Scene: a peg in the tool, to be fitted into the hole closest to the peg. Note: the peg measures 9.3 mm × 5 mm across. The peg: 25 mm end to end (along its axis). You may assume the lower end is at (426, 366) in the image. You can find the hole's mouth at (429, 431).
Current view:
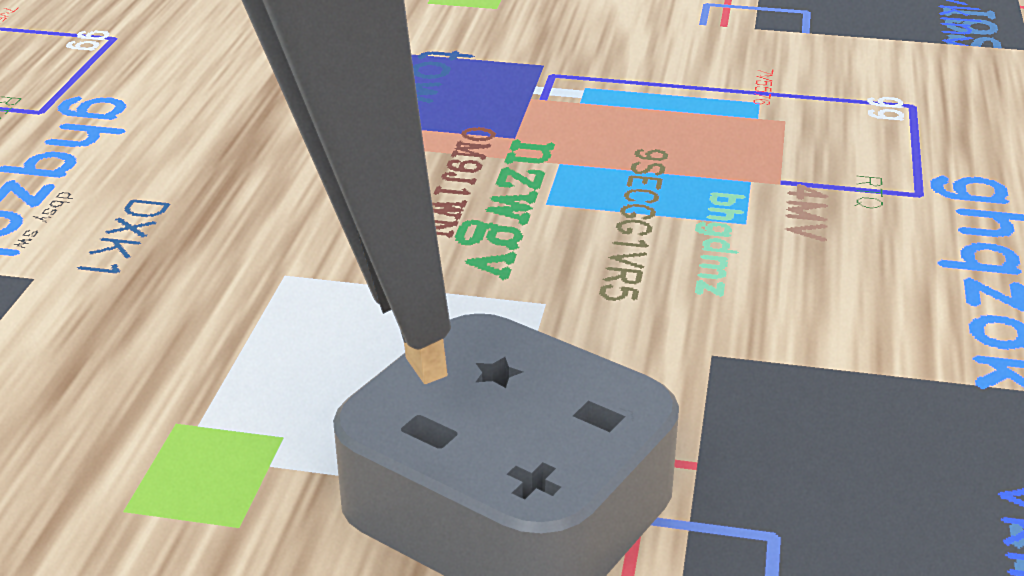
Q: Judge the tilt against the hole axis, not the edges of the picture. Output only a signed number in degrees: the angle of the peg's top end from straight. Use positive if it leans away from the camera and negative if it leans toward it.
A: -4
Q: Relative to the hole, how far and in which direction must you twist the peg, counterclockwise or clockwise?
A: Twist it 28° counterclockwise.
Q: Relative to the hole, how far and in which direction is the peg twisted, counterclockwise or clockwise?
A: It's twisted 28° clockwise.
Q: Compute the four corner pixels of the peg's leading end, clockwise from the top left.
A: (405, 356), (428, 348), (448, 375), (424, 384)
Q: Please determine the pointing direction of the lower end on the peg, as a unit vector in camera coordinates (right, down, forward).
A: [0.06, 0.78, 0.63]
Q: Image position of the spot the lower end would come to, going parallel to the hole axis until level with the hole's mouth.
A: (429, 432)
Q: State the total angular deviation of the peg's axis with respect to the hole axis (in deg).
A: 5
